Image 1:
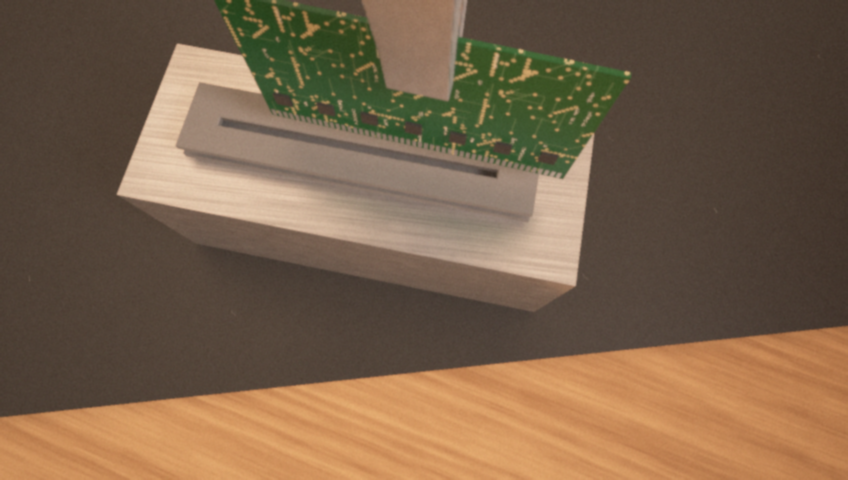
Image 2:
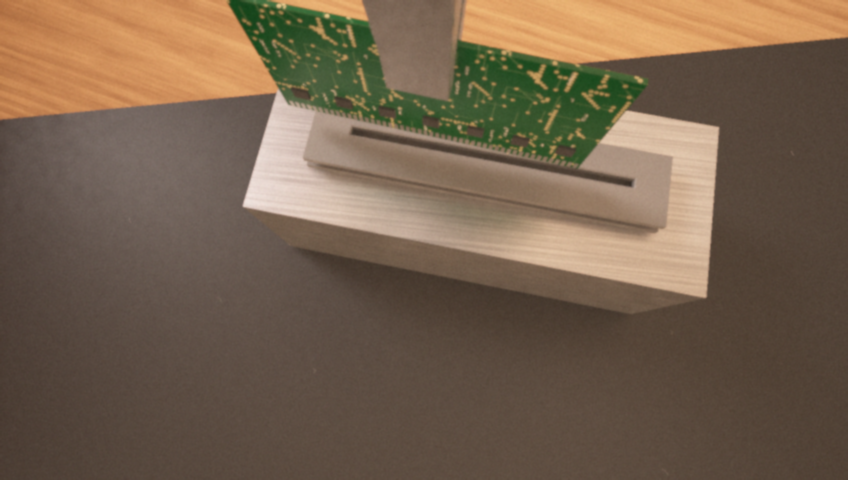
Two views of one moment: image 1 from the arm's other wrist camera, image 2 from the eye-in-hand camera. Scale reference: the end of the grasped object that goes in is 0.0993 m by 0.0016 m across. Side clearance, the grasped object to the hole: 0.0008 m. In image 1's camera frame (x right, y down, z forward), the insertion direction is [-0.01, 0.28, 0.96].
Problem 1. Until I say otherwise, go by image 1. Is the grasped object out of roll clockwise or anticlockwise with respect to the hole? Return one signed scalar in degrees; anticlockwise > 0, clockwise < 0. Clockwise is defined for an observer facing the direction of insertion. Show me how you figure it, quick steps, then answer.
Across its lower end, its midline runs from (280, 114) to (555, 175)
Matched to the hole, that would run from (279, 118) to (556, 171)
So it's rolled about 2° clockwise
Answer: -2

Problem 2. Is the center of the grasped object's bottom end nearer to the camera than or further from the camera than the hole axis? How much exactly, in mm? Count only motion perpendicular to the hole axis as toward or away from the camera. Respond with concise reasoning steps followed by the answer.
Image 1: lower end at (415, 144), hole at (356, 146)
Image 2: lower end at (430, 134), hole at (490, 156)
Let g be the gap along the axis, d the offset away from image 1's camera, and s the offset to the right in image 1
s ≈ 20.2 mm
In image 1 it looks -4.1 mm out along the axis: 0.46 g + 0.88 d - 0.11 s = -4.1
In image 2 it looks 1.2 mm out along the axis: 0.4 g - 0.81 d - 0.42 s = 1.2
Solving: g = 9.7 mm, d = -7.2 mm
Answer: 7.2 mm nearer

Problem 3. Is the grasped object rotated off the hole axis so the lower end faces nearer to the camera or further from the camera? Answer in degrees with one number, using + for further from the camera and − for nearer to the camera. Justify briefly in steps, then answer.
If it were straight, the grasped object would be seen about 27° from end-on
It's seen about 28° from end-on
Its top leans 28 - 27 = 1° further from the camera, so its lower end points nearer to the camera
Answer: -1

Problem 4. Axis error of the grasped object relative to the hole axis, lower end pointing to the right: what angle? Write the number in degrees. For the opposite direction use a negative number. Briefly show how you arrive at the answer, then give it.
Lower end at (415, 144)
20 mm back along its center line: (415, 111)
If it were straight, that would be at (415, 113)
The difference has a component of 0.8 px to the right
At about 3.39 px/mm, that's 0.8 / 3.39 = 0.2 mm
Its top leans asin(0.2 / 20) = 1° that way, so its lower end points to the left
Answer: -1

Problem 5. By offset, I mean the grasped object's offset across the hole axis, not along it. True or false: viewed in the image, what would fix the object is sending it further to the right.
False

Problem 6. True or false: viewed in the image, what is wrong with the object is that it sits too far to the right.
True
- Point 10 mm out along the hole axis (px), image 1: (352, 133)
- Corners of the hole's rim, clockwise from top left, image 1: (223, 117), (494, 168), (493, 177), (220, 125)
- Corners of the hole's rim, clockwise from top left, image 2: (355, 126), (632, 178), (631, 186), (353, 134)
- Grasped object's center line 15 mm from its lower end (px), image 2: (430, 114)
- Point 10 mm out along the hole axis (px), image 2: (494, 144)
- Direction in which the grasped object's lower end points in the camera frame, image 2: [0.01, 0.20, 0.98]
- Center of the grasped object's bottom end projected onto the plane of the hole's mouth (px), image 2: (430, 146)
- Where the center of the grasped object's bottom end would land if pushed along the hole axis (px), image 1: (415, 157)

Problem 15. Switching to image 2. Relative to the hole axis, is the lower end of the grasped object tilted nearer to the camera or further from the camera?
Further
